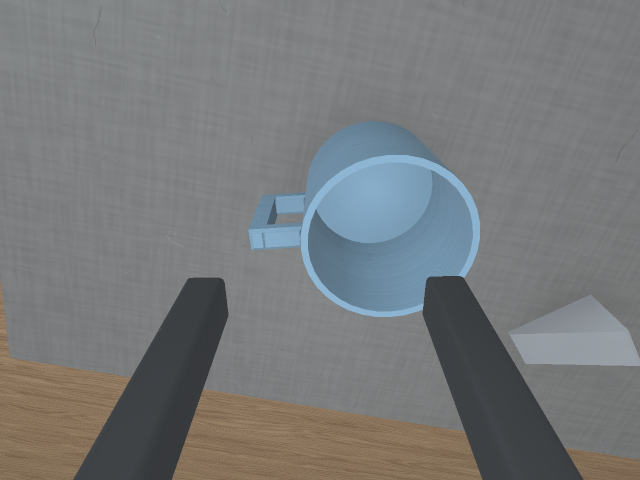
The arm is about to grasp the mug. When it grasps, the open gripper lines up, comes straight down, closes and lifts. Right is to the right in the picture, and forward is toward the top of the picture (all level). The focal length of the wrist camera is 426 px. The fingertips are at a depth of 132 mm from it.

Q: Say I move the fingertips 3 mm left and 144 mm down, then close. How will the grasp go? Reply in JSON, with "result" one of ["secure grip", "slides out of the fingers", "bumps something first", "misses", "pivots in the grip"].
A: {"result": "secure grip"}
